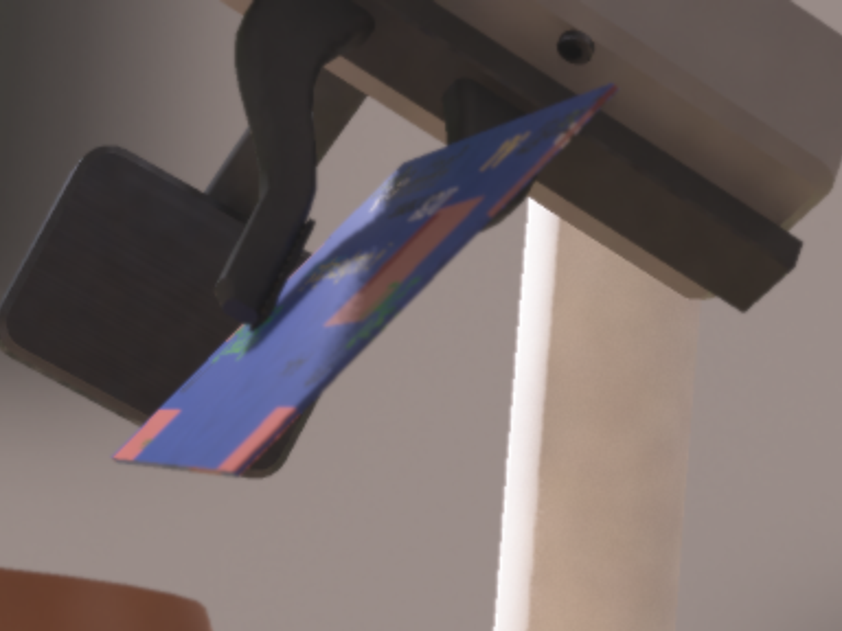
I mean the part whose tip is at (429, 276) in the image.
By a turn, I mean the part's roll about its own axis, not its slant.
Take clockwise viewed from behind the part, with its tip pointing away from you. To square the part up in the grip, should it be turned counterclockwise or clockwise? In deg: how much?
14° clockwise
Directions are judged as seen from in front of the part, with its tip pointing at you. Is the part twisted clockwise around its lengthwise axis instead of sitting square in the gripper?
Yes
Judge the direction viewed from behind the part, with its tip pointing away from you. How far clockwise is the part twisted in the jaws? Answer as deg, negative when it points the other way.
-14
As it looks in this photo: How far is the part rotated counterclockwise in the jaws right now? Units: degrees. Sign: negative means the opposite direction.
-14
